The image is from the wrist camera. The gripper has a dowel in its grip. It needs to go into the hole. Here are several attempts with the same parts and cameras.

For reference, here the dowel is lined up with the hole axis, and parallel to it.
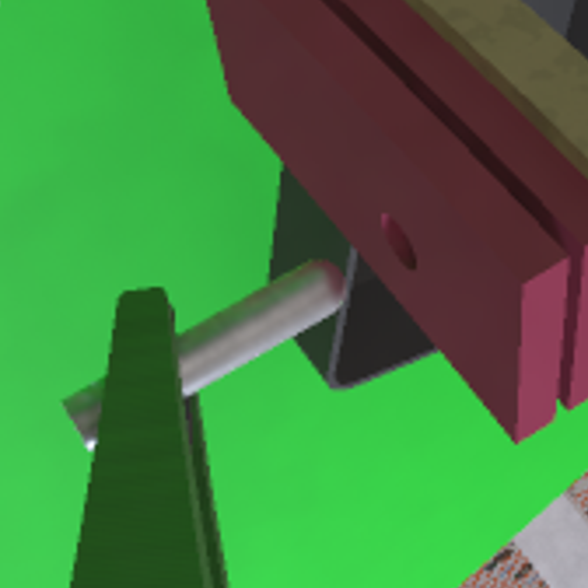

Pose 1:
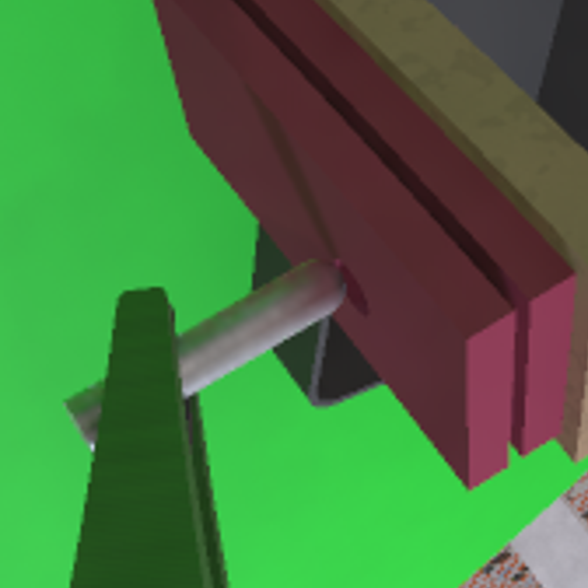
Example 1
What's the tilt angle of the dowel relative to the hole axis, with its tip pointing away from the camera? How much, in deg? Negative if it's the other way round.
2
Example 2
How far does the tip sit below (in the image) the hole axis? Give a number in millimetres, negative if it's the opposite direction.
-2
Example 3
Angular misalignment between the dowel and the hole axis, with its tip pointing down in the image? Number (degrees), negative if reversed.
-1
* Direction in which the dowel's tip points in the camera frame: [0.85, -0.49, 0.17]

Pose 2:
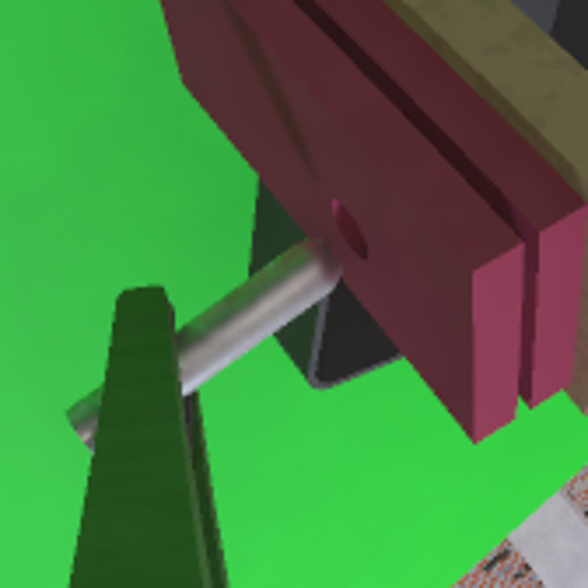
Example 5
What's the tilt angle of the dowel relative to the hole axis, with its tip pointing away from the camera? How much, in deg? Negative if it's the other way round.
-9
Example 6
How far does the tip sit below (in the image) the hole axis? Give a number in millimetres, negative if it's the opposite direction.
1
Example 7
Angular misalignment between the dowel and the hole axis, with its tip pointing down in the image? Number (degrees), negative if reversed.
-6
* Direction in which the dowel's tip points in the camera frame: [0.81, -0.59, -0.01]

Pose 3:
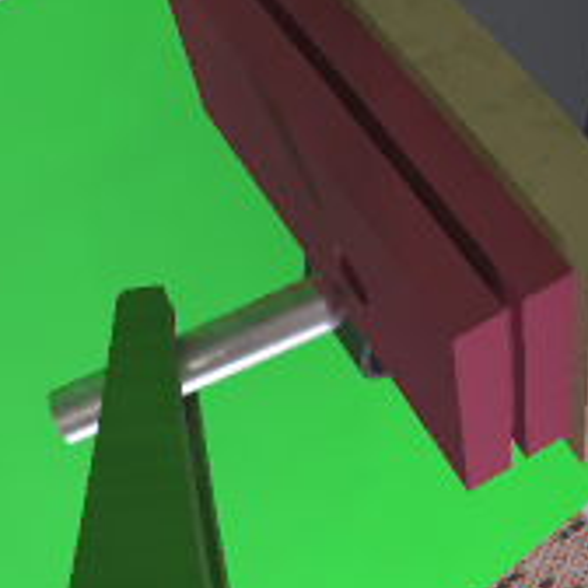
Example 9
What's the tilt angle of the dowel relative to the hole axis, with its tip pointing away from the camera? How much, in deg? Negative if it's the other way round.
-14
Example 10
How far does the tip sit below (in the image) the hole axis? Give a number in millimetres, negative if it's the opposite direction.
1
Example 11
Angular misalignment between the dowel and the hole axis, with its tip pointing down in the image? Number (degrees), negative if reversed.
4
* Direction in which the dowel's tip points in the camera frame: [0.90, -0.40, -0.17]

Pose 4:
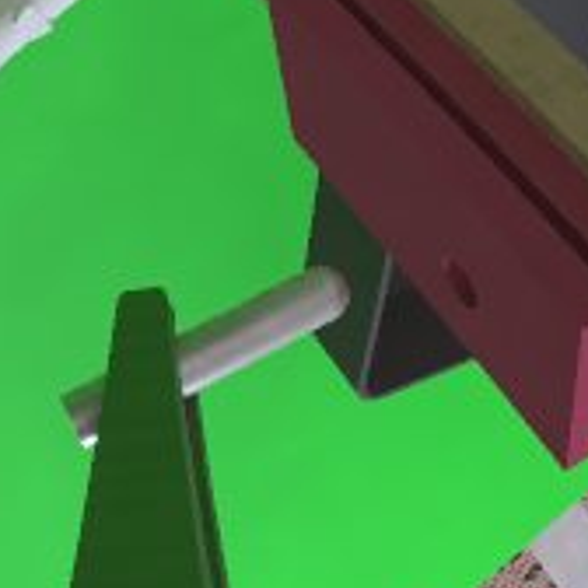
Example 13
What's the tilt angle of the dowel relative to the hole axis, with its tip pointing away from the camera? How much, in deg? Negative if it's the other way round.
1
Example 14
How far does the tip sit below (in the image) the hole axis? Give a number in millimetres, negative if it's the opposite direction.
-6
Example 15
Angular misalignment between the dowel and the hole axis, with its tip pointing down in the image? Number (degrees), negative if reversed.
1
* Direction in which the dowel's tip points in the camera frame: [0.88, -0.45, 0.14]

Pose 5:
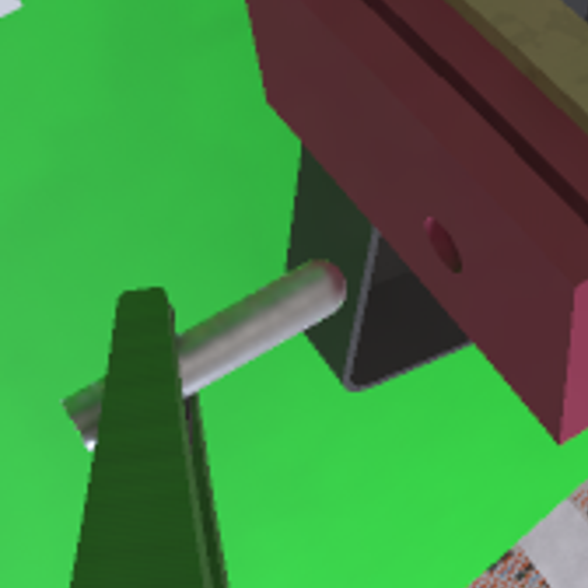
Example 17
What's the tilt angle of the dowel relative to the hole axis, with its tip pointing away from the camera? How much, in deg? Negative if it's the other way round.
0
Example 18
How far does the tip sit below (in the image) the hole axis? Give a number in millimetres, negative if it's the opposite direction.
-3
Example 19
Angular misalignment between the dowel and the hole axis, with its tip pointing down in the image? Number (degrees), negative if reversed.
0
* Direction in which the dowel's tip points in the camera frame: [0.86, -0.49, 0.14]

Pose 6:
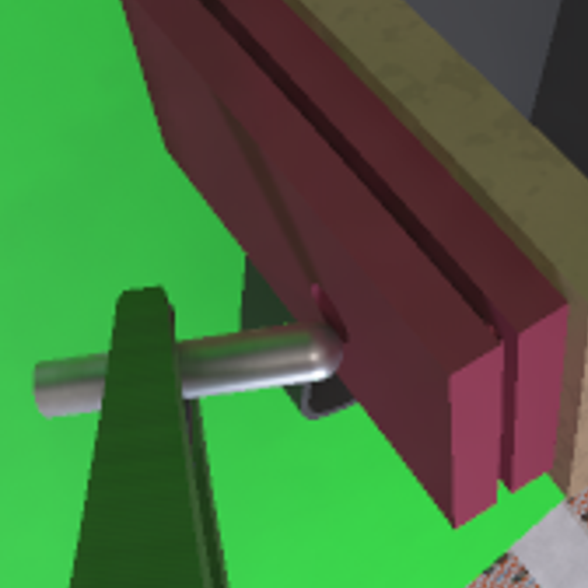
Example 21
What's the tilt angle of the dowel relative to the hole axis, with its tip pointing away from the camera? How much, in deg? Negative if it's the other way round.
-24
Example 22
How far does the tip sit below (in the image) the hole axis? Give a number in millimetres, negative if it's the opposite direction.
3
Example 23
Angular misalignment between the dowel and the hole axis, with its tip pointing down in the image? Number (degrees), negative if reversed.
21
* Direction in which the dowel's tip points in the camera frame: [0.95, -0.15, -0.28]

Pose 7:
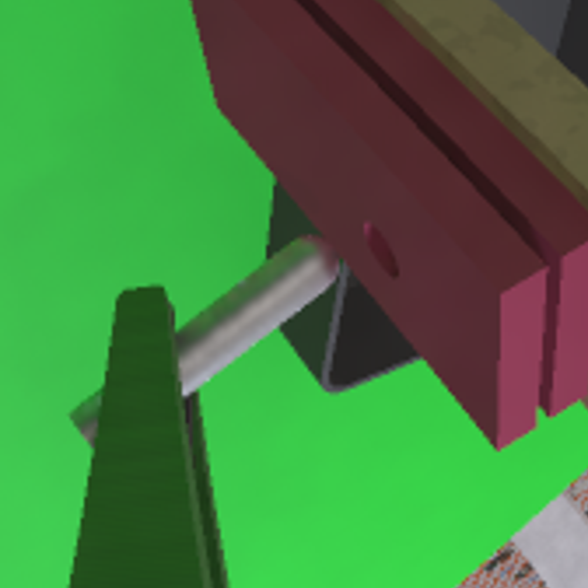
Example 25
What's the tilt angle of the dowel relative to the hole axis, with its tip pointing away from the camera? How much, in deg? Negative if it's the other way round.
-6
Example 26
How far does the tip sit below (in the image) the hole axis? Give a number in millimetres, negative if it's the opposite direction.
-3
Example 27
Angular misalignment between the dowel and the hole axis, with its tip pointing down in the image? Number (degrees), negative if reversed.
-8
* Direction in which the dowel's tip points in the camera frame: [0.79, -0.61, 0.03]
